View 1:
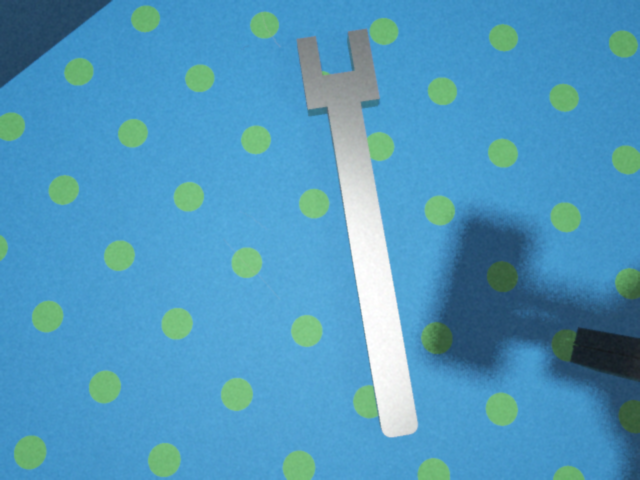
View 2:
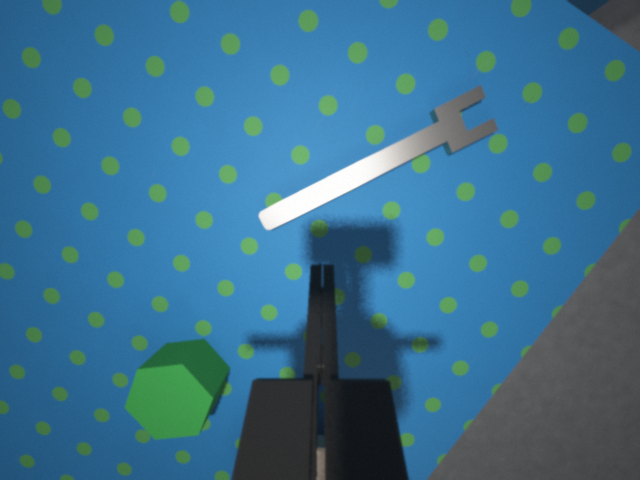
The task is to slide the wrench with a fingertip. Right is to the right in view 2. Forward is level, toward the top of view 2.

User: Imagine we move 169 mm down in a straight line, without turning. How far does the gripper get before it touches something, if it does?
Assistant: About 143 mm
